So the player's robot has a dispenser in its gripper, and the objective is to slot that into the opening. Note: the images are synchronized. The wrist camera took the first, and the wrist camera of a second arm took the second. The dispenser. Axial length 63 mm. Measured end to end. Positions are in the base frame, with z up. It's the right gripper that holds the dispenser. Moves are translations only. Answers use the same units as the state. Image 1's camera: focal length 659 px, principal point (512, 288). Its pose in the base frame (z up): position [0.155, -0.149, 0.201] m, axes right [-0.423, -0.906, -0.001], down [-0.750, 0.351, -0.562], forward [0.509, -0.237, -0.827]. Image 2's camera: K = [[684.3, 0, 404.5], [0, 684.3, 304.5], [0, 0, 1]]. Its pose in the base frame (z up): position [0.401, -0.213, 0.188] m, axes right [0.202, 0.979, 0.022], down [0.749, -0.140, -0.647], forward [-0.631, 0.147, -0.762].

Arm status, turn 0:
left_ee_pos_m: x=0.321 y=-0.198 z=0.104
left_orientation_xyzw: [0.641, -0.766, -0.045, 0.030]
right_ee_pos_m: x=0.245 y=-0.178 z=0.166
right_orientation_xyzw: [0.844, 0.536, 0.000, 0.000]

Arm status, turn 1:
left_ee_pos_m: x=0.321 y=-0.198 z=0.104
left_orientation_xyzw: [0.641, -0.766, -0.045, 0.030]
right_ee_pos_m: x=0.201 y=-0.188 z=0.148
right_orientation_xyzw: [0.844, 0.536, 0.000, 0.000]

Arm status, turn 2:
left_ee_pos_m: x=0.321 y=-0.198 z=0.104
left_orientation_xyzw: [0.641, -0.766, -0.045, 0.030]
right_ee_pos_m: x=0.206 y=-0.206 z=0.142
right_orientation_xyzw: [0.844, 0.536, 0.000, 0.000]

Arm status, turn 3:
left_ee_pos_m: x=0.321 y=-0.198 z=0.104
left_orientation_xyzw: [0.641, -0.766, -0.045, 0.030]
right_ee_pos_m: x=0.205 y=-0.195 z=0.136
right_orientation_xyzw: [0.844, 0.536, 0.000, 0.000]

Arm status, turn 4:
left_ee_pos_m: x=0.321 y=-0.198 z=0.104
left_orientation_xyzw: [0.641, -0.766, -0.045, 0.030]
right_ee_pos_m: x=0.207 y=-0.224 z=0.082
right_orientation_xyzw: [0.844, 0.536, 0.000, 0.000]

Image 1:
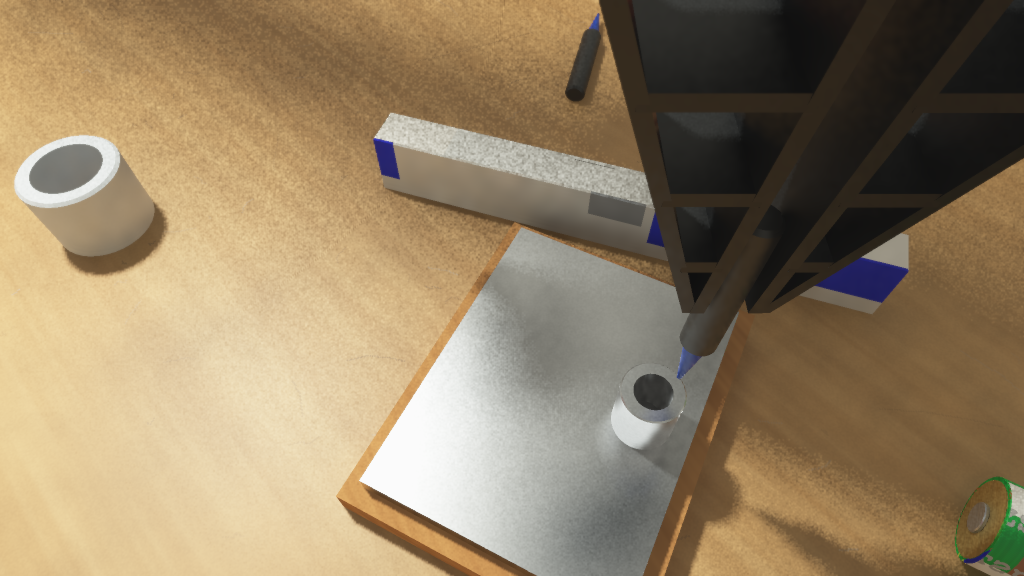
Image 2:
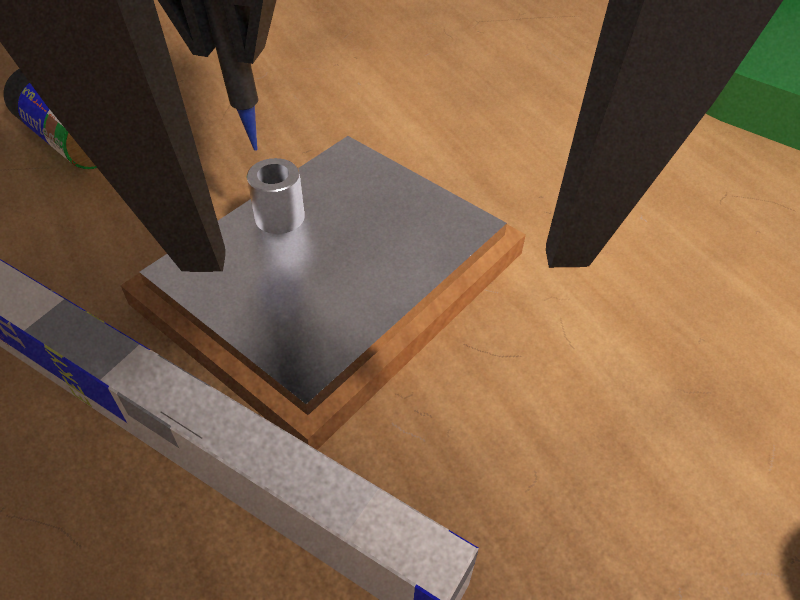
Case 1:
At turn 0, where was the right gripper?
x=0.245 y=-0.178 z=0.166
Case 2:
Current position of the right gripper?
x=0.207 y=-0.224 z=0.082
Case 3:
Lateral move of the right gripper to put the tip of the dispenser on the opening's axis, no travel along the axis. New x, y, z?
x=0.209 y=-0.219 z=0.082
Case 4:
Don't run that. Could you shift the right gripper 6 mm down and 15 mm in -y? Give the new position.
x=0.207 y=-0.239 z=0.076
